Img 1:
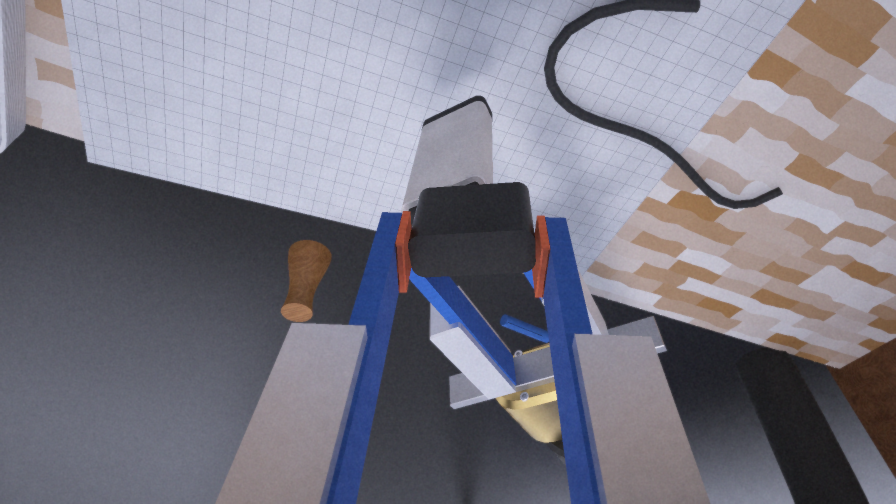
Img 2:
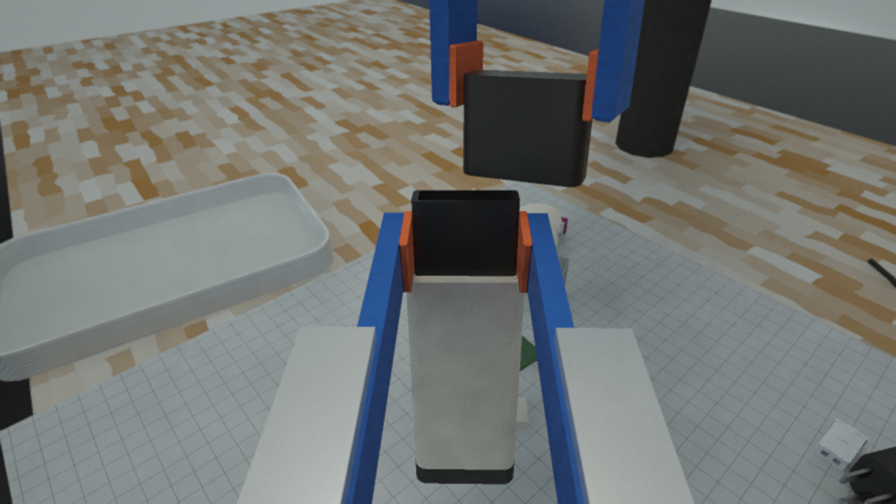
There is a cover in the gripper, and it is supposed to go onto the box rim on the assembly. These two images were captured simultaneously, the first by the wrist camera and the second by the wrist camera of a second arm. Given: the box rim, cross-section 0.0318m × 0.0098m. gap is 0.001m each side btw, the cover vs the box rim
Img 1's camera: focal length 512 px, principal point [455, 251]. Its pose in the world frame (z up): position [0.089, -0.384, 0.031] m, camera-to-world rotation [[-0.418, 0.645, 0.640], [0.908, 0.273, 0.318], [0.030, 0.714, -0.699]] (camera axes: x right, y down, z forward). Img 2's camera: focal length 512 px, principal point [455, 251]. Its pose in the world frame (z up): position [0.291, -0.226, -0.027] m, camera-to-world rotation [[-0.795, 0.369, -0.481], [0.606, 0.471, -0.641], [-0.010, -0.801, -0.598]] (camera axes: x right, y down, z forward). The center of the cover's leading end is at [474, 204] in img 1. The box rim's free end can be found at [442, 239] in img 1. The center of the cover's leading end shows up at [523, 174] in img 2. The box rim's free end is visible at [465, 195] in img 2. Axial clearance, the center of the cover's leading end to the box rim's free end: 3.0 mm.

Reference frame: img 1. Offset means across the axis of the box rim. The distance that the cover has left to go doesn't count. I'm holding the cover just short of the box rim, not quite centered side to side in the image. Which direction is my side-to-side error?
Rightward.

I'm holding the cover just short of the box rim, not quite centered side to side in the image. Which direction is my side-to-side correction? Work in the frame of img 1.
Leftward.

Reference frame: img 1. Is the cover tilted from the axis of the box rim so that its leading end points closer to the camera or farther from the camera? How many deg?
Farther, 1 degree

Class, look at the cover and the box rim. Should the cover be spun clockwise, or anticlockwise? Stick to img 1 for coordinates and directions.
anticlockwise

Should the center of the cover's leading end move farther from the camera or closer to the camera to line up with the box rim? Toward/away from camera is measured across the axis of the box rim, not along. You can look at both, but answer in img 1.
Farther

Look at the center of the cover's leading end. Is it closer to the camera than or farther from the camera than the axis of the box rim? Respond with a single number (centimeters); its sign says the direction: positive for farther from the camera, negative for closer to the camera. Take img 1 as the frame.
-1.81

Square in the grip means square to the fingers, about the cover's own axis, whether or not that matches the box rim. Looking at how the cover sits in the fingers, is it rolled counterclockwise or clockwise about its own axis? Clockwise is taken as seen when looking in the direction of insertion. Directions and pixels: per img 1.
Counterclockwise

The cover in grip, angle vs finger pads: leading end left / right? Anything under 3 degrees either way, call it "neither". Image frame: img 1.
neither
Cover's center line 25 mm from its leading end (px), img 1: [472, 245]
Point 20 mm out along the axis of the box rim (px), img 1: [438, 273]
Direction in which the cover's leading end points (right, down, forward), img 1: [0.05, -0.57, 0.82]
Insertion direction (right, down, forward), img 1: [0.05, -0.59, 0.80]
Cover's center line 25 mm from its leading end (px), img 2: [528, 91]
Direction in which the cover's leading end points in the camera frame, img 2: [0.00, 0.90, 0.43]
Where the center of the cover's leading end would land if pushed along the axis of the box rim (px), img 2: [523, 184]
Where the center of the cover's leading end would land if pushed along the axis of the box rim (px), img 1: [474, 199]
